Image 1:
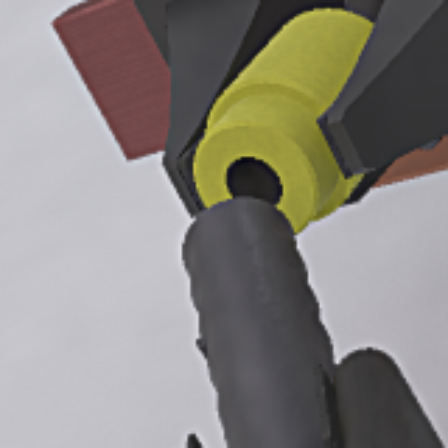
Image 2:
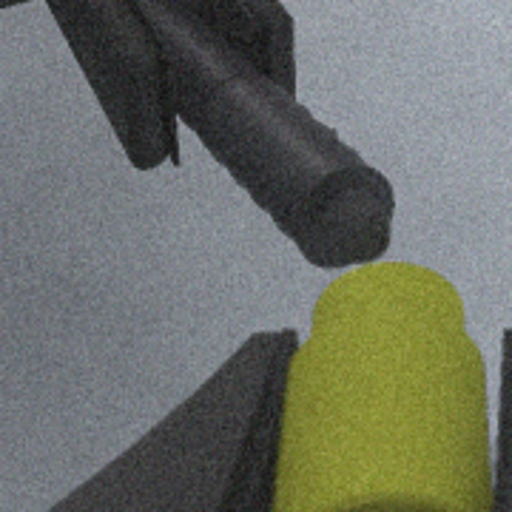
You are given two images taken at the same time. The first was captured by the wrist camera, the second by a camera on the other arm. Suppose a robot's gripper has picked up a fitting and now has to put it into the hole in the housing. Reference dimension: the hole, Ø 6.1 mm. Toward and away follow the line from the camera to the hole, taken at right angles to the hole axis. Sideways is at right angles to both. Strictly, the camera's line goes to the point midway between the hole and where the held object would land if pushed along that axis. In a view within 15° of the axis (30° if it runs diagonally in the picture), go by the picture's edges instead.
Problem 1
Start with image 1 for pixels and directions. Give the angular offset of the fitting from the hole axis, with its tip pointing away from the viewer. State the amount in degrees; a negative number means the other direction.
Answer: 21
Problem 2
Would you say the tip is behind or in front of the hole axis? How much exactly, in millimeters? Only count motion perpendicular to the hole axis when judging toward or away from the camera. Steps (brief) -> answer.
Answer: Image 1: tip at (231, 221), hole at (253, 184)
Image 2: tip at (370, 240), hole at (388, 315)
Let g be the gap along the axis, d the offset away from image 1's camera, and s the offset to the right in image 1
s ≈ 0.6 mm
In image 1 it looks 4.0 mm out along the axis: 0.6 g + 0.8 d = 4.0
In image 2 it looks 6.6 mm out along the axis: 0.72 g - 0.27 d - 0.63 s = 6.6
Solving: g = 9.0 mm, d = -1.8 mm
So: 1.8 mm in front
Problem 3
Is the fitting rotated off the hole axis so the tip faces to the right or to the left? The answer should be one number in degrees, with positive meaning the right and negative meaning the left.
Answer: -24
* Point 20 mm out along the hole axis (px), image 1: (168, 289)
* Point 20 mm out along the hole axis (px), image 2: (392, 163)
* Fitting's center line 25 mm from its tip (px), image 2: (270, 143)
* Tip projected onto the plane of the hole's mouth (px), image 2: (367, 314)
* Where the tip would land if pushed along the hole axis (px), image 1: (267, 176)
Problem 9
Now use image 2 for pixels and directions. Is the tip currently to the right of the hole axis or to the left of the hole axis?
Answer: Left
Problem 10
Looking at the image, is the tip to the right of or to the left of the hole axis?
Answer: Left
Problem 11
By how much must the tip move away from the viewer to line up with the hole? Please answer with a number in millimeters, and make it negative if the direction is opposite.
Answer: 0.2
